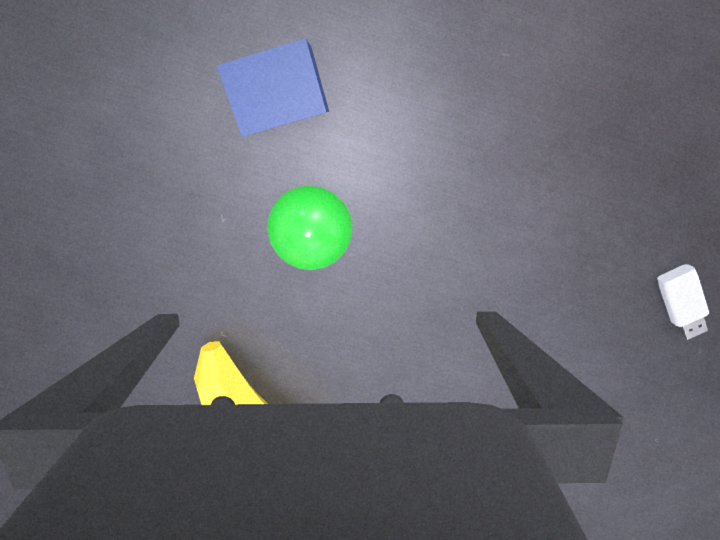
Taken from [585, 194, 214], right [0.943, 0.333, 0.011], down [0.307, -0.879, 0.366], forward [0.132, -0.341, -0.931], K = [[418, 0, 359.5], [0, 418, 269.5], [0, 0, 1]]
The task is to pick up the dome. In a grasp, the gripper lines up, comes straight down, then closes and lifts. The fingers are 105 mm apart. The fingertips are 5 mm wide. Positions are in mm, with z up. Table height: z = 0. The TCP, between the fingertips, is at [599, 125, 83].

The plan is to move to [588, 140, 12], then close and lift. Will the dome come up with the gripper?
No.
